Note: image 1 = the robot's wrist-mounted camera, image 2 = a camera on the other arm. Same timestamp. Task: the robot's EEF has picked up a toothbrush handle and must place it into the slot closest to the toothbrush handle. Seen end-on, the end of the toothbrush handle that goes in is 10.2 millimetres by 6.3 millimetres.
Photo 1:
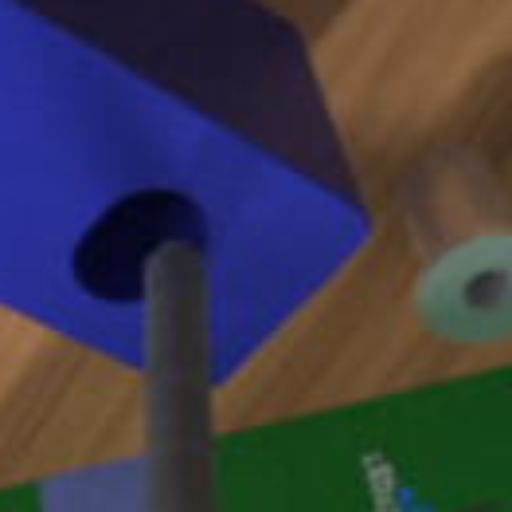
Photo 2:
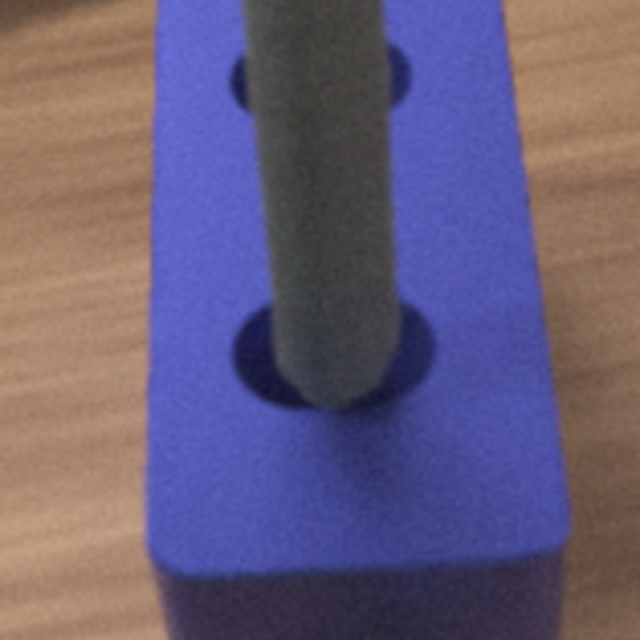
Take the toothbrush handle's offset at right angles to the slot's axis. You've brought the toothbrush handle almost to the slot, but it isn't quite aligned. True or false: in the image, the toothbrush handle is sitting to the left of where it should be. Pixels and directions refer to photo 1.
False

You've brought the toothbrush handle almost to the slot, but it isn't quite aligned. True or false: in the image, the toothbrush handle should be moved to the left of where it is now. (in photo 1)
True

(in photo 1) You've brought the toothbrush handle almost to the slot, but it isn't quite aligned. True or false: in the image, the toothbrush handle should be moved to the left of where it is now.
True

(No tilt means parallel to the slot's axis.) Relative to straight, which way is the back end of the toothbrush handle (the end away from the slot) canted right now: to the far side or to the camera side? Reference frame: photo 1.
Camera side

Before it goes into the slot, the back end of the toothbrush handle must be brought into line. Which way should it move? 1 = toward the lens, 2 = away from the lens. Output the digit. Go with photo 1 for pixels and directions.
2

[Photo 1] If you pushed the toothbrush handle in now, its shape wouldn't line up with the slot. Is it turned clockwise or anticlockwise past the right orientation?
It's turned anticlockwise past it.

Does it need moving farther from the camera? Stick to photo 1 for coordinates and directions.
No.

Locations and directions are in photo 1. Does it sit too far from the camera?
Yes.

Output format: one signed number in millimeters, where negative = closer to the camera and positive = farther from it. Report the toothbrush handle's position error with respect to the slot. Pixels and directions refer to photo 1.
3

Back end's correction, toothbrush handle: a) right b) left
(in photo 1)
a
